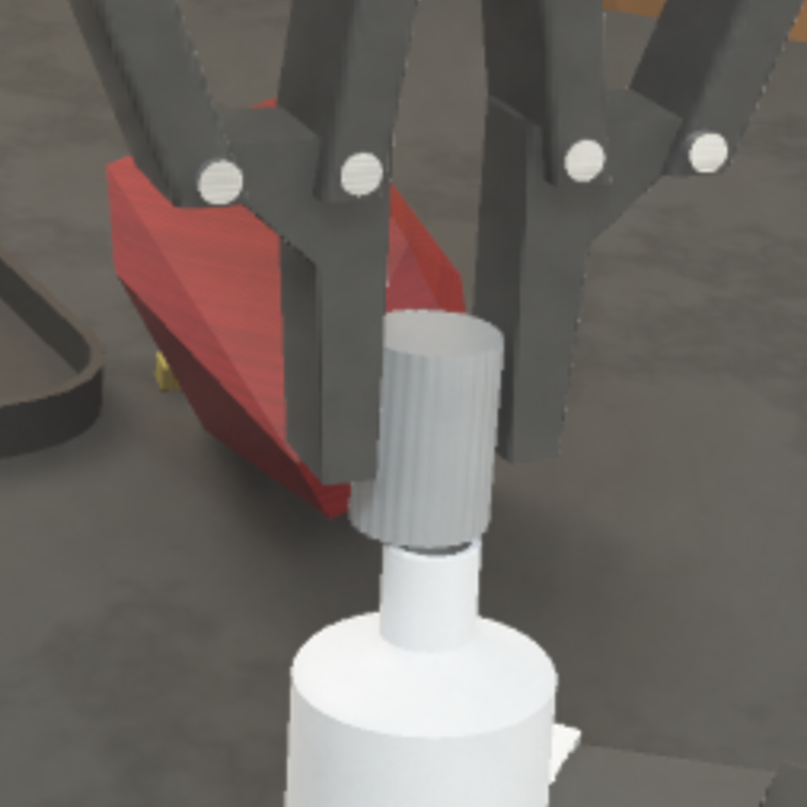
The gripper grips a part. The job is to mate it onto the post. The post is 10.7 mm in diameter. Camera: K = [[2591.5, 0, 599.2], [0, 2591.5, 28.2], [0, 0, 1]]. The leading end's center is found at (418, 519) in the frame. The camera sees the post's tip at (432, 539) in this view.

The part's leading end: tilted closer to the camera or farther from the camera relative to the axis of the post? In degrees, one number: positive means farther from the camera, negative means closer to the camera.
-1

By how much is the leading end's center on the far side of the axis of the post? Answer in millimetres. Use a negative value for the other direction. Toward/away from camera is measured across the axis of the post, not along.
3.9

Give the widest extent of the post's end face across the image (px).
97 px

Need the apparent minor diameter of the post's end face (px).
40 px

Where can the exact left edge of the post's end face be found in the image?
(384, 537)

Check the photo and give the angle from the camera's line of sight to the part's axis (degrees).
67°

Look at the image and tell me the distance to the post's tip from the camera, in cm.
29.3 cm

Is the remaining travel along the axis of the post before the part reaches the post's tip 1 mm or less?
yes

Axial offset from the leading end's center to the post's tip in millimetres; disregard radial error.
0.6 mm

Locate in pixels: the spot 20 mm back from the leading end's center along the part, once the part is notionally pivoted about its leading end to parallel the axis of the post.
(428, 350)

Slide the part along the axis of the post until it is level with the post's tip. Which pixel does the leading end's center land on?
(418, 524)

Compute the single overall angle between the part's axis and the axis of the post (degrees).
1°
